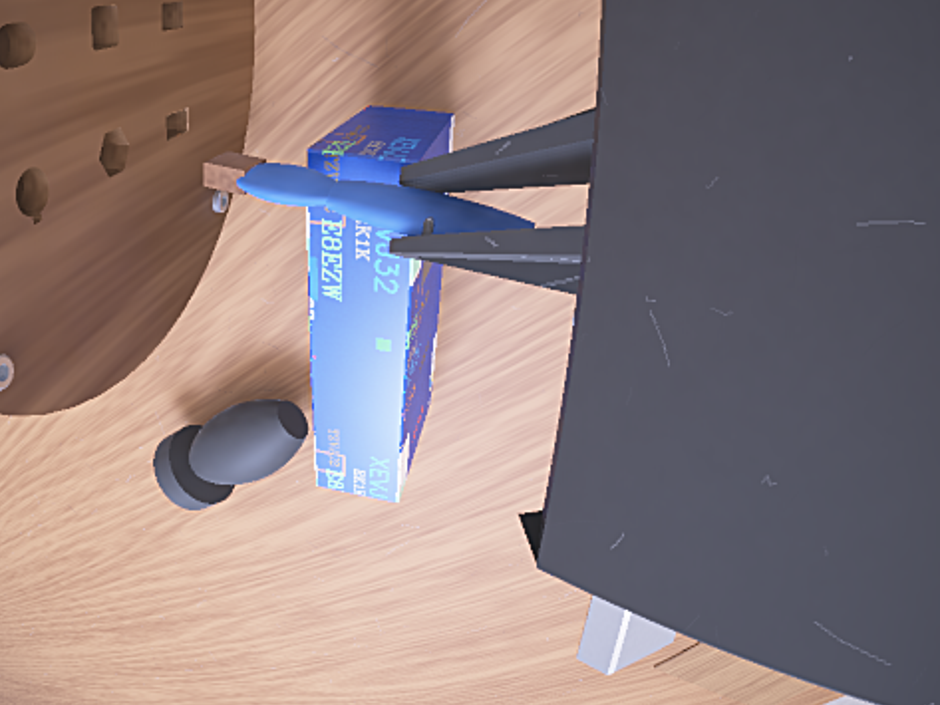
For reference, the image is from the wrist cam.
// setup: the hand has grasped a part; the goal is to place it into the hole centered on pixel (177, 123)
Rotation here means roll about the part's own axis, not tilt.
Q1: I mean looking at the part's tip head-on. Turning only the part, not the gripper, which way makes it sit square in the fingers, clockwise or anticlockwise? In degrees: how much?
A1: 30° anticlockwise

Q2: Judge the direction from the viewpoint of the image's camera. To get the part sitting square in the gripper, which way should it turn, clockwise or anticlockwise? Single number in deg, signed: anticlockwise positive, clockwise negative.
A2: -30

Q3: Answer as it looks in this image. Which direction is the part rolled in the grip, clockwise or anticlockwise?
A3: anticlockwise
